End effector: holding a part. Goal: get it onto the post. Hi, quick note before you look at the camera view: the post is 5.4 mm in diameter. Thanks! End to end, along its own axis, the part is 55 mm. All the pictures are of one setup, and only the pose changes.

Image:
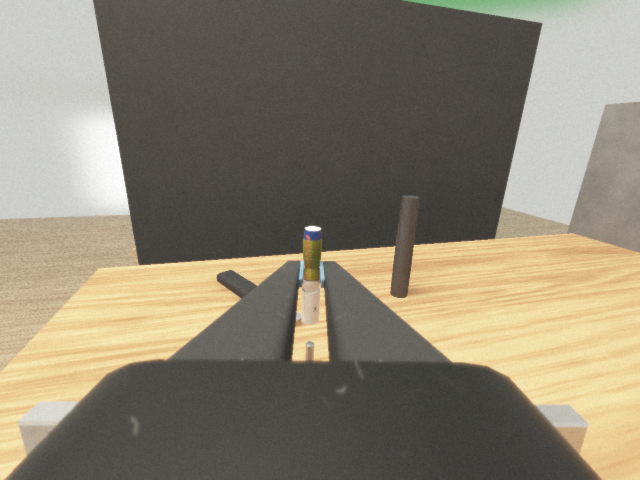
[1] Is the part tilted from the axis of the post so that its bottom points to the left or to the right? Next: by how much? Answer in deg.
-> 0 deg

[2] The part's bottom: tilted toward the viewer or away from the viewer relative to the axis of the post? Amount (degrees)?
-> 1 deg toward

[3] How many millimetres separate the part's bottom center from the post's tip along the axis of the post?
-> 17.3 mm

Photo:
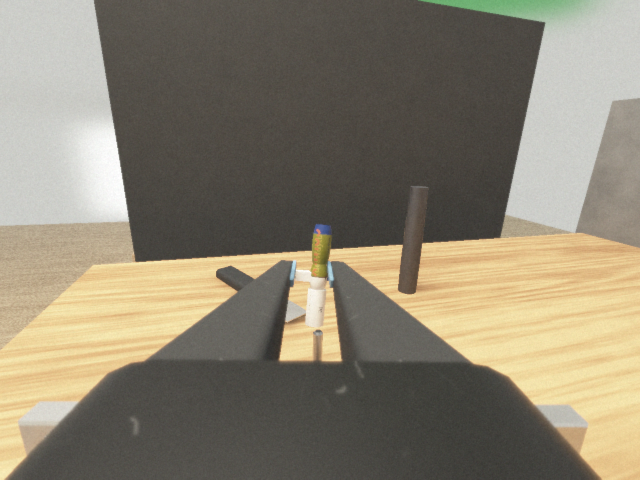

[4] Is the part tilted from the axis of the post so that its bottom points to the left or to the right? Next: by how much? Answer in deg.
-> 4 deg left

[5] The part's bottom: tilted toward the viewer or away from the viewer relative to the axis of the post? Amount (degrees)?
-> 15 deg toward

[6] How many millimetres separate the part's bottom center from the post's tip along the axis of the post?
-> 2.8 mm

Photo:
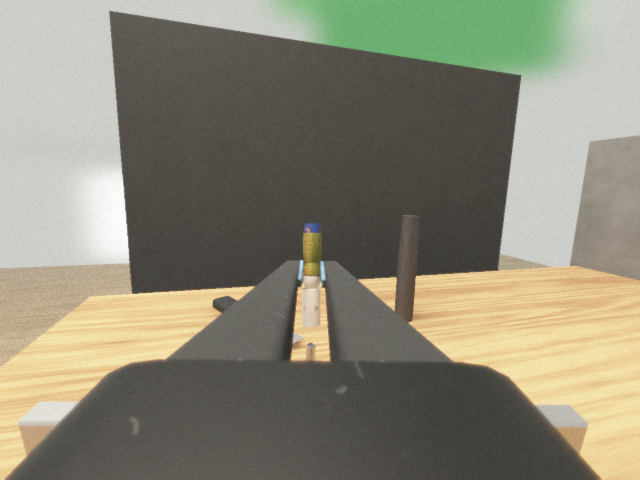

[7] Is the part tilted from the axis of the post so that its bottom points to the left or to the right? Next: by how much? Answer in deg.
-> 0 deg

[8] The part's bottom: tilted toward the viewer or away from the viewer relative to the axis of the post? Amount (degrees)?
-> 11 deg toward

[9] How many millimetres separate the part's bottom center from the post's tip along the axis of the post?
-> 11.7 mm

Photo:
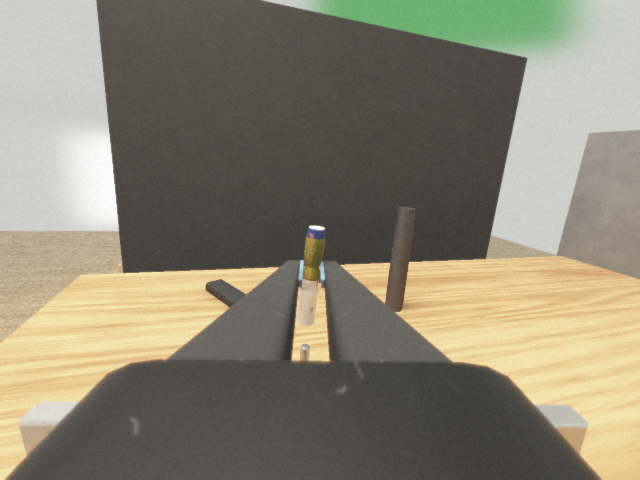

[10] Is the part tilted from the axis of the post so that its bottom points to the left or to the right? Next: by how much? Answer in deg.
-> 3 deg left

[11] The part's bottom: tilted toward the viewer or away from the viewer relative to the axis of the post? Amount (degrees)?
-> 0 deg

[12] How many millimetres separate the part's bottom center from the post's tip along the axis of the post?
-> 12.1 mm

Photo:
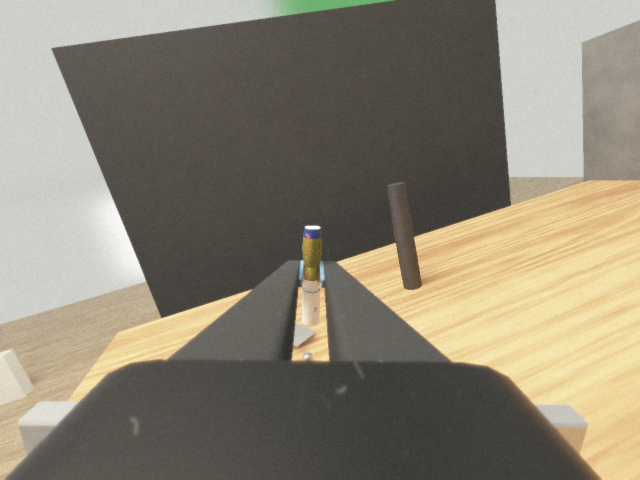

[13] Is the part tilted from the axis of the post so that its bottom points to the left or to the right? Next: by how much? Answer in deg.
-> 15 deg left

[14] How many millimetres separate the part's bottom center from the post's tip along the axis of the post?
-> 15.5 mm

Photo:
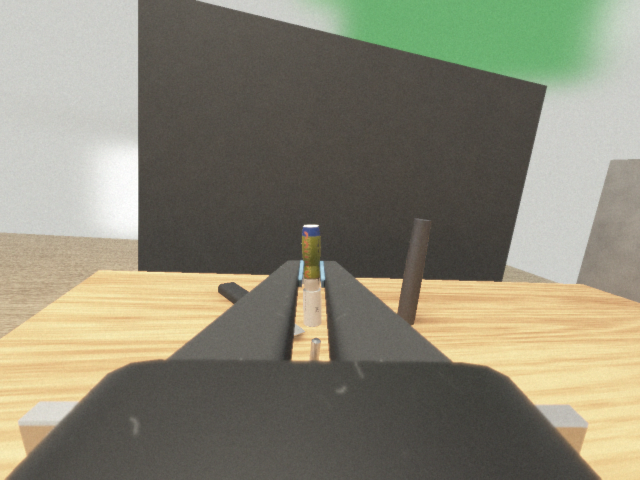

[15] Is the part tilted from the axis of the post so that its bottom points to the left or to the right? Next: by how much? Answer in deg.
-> 7 deg right

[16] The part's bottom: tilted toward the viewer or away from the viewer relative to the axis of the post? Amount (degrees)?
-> 1 deg toward

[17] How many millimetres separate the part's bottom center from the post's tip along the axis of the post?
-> 8.1 mm
